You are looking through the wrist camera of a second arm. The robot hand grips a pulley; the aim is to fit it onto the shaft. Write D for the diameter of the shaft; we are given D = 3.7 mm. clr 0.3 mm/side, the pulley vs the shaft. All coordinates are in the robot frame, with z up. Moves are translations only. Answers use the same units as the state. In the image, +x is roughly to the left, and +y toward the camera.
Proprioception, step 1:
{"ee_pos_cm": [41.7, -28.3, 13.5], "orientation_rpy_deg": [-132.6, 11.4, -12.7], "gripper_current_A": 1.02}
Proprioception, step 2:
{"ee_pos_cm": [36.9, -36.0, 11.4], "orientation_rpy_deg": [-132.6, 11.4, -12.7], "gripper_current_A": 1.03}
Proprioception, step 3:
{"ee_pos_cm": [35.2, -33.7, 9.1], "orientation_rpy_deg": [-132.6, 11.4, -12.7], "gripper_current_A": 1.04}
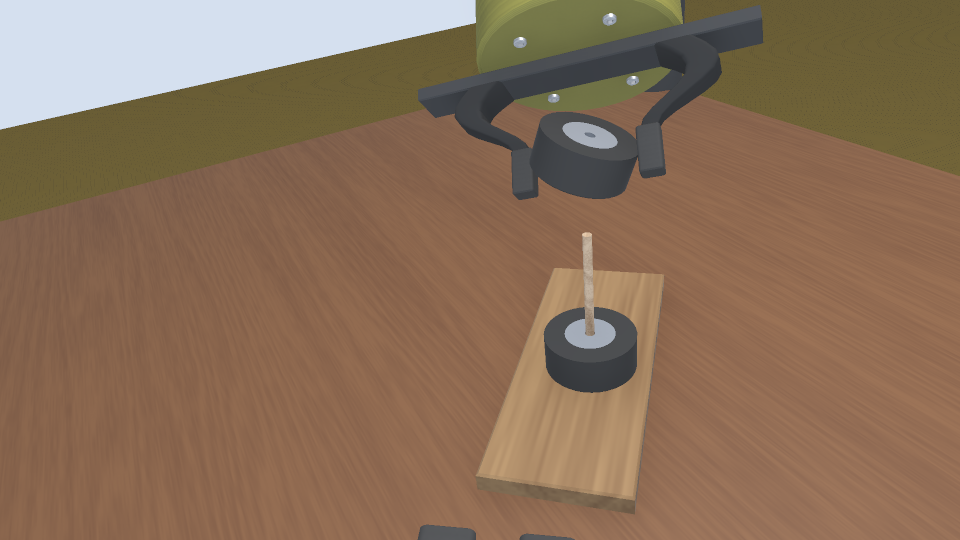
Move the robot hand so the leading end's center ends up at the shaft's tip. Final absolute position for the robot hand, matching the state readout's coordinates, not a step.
[35.0, -32.4, 7.1]
